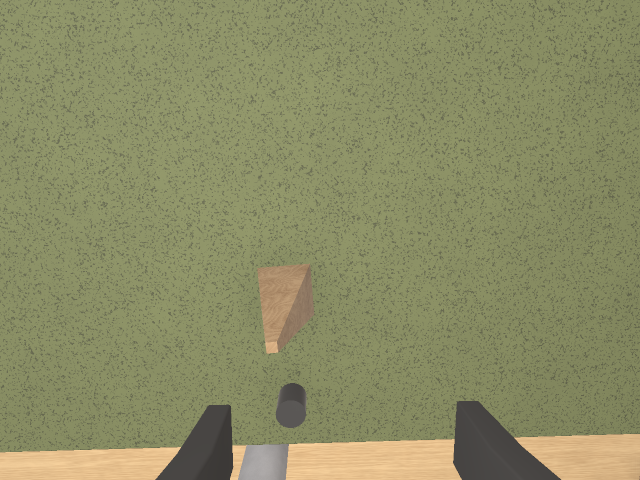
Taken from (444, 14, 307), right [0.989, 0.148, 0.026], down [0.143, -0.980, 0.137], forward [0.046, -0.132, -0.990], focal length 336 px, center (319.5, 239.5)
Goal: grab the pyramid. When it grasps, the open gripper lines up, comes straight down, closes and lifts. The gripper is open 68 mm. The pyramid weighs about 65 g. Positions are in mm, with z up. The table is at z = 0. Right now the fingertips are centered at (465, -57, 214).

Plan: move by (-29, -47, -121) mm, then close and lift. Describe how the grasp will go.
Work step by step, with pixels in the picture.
Open fingertips: (223, 366) and (324, 365)
Their height above the table: 93 mm
Way in: clear.
Between the pads: nothing. They close 5 mm to the side of it.
Answer: The fingers miss it, and close on air.
